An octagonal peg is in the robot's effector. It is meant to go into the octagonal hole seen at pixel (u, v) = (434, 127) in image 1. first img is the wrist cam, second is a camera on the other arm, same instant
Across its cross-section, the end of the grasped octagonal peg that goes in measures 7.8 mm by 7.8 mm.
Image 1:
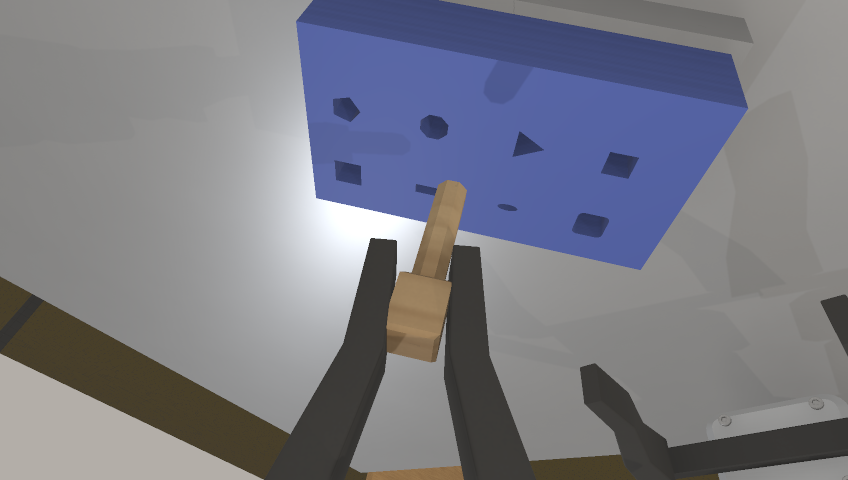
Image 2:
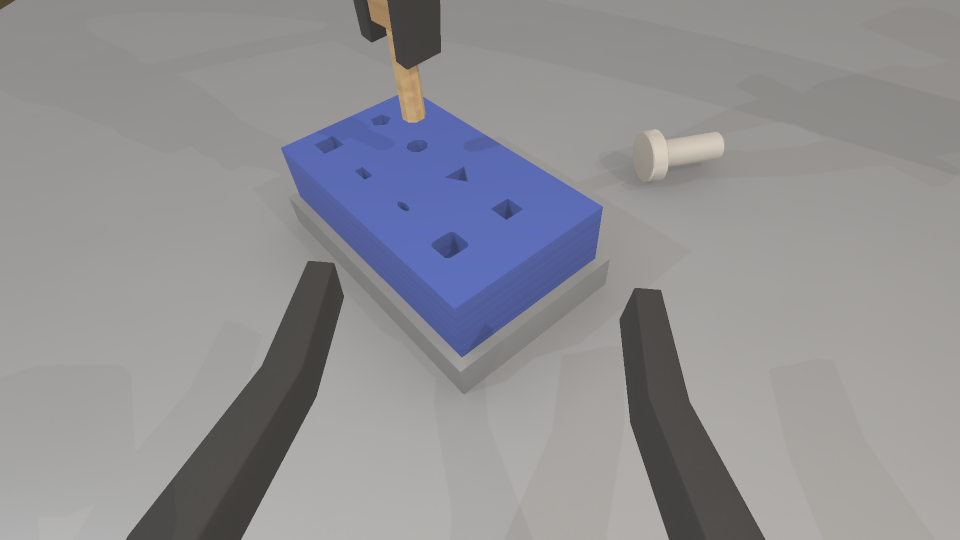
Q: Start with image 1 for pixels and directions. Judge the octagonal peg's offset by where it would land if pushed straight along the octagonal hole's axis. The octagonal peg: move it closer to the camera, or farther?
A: Closer
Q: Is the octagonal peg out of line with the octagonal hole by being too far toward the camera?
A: No
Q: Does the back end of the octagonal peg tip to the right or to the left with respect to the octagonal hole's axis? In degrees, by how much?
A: 0 degrees
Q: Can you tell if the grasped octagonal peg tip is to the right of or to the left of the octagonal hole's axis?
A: Right
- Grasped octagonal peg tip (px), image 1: (452, 191)
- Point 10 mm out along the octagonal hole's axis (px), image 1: (426, 149)
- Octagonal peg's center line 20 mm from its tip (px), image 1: (437, 246)
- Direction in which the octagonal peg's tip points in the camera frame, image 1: [0.22, -0.74, 0.64]
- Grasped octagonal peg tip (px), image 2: (414, 116)
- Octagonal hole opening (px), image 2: (417, 145)
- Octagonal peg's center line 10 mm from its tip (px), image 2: (409, 90)
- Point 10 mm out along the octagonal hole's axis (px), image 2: (413, 123)
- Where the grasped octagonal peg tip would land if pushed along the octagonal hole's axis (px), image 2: (421, 161)
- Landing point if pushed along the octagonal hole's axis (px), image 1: (464, 146)
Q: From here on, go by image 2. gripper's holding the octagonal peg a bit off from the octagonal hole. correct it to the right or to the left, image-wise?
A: to the left
